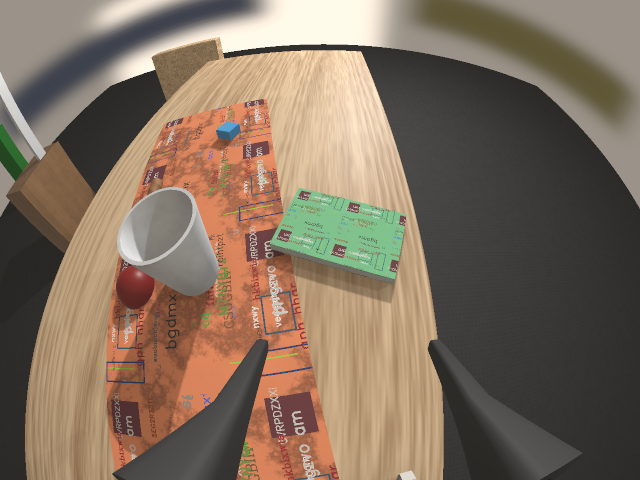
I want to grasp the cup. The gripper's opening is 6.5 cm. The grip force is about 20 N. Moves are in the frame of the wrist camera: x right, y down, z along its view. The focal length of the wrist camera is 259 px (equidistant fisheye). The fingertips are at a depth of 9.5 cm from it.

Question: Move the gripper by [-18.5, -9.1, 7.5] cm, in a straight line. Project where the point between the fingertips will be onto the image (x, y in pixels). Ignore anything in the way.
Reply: [116, 182]

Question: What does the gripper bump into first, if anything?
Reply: Nothing
